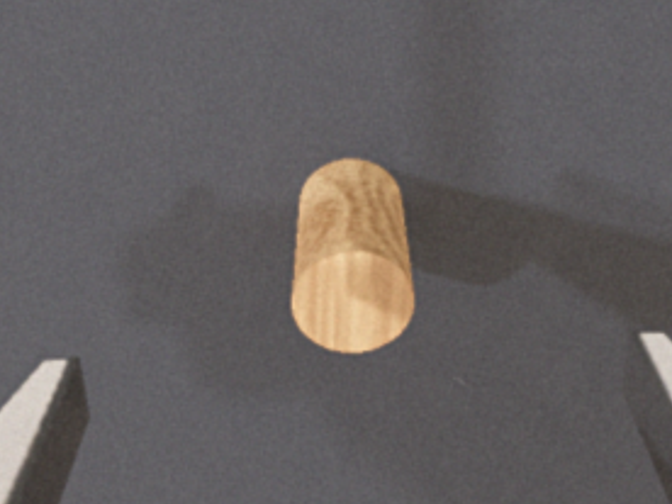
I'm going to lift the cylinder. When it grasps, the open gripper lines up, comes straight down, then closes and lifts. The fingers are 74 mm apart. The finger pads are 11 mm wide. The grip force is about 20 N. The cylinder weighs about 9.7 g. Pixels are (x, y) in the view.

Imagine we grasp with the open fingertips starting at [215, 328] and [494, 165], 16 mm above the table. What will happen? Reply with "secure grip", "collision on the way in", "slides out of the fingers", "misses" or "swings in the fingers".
secure grip
